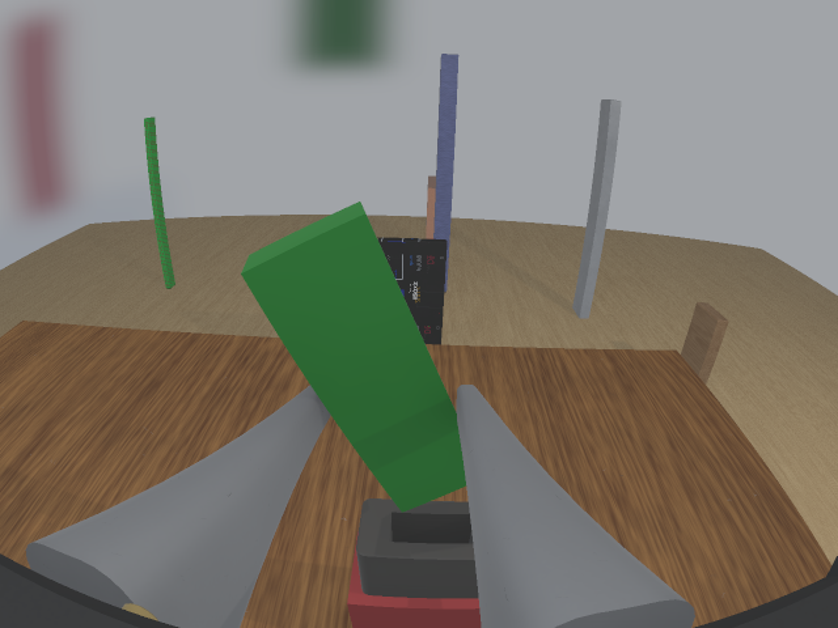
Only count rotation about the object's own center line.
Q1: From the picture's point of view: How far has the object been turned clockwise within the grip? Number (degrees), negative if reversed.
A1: -14
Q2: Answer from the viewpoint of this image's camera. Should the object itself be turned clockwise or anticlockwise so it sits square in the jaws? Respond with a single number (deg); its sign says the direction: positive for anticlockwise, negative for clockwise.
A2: -14
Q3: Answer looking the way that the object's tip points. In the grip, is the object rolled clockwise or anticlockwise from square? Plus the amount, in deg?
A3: Anticlockwise, 14 deg
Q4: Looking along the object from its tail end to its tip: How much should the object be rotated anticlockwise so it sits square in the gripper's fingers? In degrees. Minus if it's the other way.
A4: -14
